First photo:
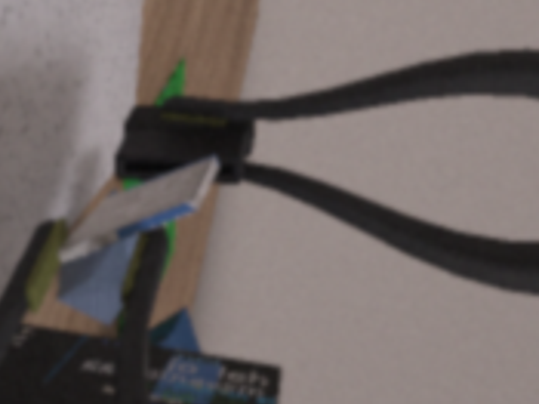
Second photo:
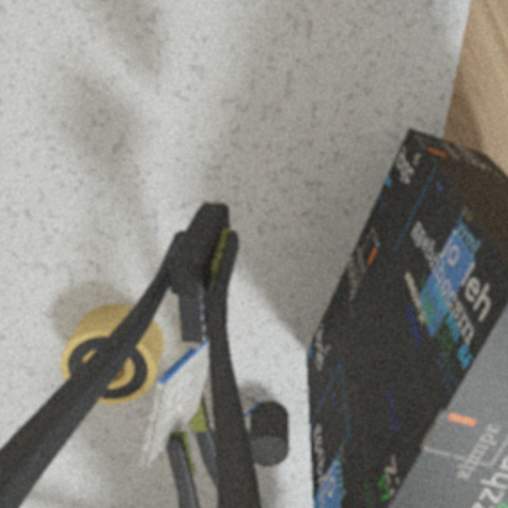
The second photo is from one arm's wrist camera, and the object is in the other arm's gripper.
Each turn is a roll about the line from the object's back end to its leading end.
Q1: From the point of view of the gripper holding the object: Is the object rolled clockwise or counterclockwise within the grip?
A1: counterclockwise

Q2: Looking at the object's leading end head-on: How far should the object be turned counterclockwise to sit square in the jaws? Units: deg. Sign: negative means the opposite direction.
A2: 23

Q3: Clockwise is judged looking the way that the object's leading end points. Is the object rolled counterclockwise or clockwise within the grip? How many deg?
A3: counterclockwise, 23°
